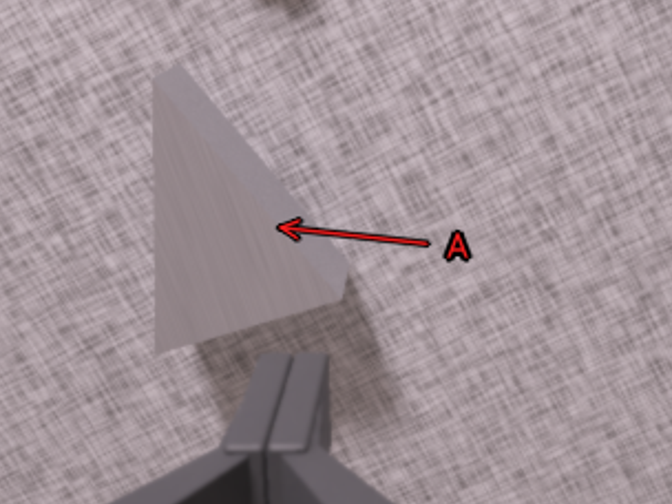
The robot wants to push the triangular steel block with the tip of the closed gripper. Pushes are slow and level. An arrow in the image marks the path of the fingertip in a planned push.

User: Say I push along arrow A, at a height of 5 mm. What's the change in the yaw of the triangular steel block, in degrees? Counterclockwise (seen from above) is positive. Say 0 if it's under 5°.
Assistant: -24
